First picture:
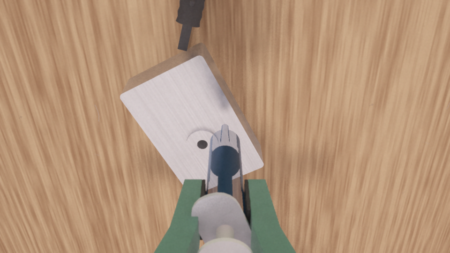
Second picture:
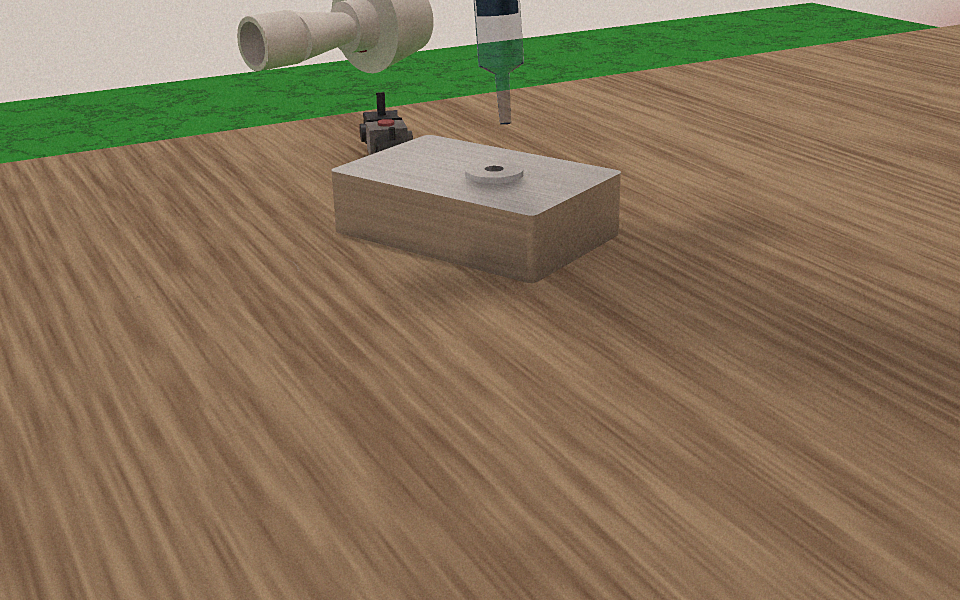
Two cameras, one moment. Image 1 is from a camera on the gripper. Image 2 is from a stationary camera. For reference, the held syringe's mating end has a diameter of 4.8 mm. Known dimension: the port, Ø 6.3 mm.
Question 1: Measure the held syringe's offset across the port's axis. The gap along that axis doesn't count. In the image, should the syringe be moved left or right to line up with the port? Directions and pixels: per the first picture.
Left
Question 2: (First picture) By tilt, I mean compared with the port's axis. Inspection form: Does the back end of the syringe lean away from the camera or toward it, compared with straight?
The back end leans 7° toward the camera.
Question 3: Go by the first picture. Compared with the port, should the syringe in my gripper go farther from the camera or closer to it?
It should go farther from the camera.
